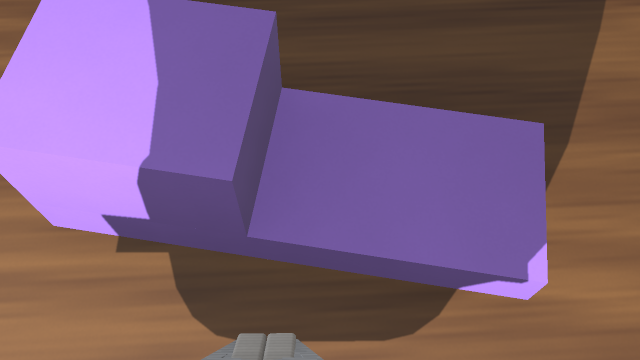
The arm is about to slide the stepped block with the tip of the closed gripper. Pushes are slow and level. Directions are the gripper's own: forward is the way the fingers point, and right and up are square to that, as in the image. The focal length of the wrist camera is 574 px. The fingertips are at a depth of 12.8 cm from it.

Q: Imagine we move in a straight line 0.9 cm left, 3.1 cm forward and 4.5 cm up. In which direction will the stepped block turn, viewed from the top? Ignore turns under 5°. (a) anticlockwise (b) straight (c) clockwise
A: b

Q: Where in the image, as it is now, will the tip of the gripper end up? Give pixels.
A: [240, 142]
